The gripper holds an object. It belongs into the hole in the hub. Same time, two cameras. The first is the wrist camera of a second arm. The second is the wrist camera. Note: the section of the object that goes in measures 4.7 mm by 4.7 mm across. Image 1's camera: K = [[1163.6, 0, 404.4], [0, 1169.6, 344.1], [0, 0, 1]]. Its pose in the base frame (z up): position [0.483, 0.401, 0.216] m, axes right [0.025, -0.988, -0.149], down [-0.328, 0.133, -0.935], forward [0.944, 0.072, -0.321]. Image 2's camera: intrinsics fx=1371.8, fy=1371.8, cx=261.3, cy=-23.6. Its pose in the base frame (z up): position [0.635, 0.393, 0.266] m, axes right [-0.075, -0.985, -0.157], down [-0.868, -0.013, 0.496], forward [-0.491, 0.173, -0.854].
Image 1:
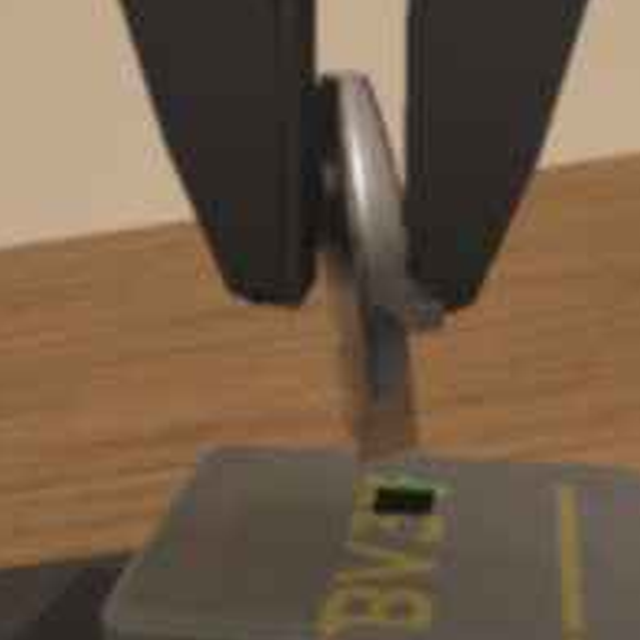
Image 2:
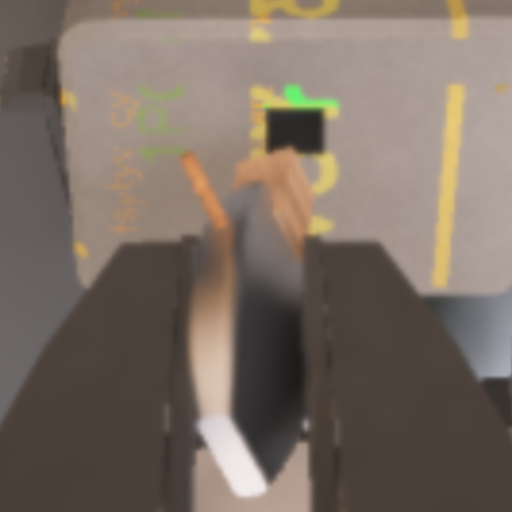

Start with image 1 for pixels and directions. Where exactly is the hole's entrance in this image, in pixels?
(403, 501)
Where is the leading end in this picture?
(382, 445)
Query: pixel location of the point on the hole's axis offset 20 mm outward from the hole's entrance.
(408, 260)
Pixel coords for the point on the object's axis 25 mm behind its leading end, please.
(347, 124)
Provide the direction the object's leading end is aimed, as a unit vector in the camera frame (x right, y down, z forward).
[0.09, 0.95, 0.30]
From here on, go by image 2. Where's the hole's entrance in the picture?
(295, 131)
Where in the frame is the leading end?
(276, 176)
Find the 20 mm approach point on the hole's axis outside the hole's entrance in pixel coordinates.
(304, 300)
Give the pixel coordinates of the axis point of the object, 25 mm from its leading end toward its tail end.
(239, 412)
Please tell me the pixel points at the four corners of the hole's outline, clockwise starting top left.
(266, 107), (326, 107), (324, 155), (266, 155)
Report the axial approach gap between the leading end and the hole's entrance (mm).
5.1 mm
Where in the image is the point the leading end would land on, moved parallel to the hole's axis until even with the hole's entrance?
(275, 138)
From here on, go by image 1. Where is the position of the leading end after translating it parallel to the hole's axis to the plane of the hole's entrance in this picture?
(381, 503)
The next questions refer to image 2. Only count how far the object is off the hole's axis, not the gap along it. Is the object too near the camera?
No
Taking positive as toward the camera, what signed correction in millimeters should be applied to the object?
+0.6 mm
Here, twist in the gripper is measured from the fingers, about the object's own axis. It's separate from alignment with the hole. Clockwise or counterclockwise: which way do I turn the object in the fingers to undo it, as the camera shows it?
clockwise
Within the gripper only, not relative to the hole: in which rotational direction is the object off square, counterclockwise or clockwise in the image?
Counterclockwise
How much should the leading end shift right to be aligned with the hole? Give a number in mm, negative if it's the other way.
1.7
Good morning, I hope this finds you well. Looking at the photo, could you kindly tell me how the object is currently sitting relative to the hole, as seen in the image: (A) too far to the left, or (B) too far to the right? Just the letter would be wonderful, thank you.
A
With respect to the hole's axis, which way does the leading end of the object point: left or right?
right
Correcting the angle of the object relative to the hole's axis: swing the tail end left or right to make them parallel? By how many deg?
right, 6°
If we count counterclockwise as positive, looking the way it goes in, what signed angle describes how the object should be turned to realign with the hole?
-22°
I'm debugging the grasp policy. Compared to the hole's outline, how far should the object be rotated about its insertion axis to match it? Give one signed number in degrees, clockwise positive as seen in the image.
22°
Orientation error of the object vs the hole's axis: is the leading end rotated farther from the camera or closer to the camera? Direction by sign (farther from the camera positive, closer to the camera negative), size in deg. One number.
1
